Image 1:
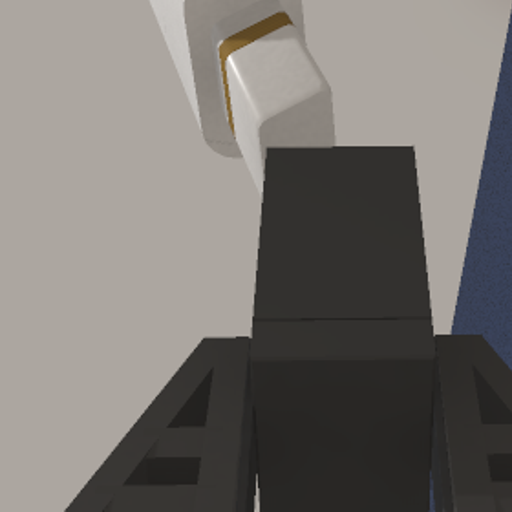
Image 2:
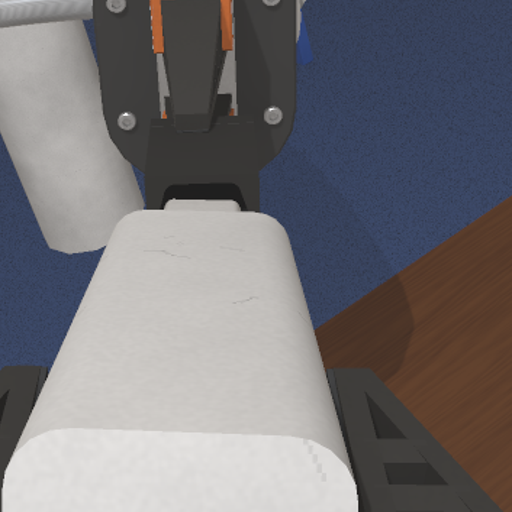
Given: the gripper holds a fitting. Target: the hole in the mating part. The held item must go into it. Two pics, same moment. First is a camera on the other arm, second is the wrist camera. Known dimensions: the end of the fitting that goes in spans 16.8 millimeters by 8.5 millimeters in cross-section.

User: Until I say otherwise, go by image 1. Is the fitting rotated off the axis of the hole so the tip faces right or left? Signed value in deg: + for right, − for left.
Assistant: 19

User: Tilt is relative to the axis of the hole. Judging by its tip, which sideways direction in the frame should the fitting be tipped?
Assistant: Left

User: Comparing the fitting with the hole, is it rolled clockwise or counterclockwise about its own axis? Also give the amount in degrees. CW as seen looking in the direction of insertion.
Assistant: Clockwise, 3°

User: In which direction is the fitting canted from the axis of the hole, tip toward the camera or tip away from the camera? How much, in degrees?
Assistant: 0°

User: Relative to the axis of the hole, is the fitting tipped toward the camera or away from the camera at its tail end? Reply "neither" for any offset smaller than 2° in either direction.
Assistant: neither

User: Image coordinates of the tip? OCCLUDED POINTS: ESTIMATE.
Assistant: (300, 160)

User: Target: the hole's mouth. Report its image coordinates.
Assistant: (341, 238)

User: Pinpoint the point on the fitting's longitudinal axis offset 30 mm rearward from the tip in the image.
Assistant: (230, 21)

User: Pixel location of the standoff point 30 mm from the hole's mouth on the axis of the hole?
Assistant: (339, 66)

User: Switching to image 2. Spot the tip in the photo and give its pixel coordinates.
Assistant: (202, 222)

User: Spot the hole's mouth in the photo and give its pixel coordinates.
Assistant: (202, 205)

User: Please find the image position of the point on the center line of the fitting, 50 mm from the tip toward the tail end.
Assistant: (193, 325)

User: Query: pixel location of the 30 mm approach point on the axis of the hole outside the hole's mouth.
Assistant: (202, 304)

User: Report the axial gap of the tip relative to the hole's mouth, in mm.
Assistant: 12 mm

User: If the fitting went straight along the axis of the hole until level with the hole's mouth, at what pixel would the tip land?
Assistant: (202, 186)

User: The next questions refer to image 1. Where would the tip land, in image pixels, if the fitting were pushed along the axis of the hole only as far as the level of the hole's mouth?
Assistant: (297, 240)
